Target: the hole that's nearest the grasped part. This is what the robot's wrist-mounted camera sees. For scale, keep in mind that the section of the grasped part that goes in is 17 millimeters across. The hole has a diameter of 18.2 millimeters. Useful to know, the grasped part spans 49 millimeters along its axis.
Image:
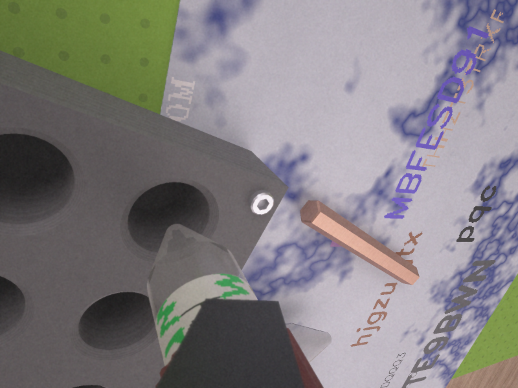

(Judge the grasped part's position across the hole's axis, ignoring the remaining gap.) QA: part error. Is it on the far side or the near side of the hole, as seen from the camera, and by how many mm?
Far side, 1 mm
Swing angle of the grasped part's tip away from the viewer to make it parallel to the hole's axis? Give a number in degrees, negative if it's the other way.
1
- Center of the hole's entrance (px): (172, 222)
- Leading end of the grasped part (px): (175, 232)
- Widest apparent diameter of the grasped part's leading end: 20 px
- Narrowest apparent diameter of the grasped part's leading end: 15 px
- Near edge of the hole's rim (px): (157, 189)
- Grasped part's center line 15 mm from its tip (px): (193, 277)
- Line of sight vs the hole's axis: 35°
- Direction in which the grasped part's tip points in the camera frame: [-0.38, -0.49, 0.79]
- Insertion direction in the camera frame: [-0.40, -0.46, 0.79]
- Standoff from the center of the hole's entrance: 0.2 cm
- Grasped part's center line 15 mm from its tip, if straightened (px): (194, 275)
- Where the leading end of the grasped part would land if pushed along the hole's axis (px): (173, 227)
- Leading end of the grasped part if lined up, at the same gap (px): (174, 227)
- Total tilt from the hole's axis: 2°
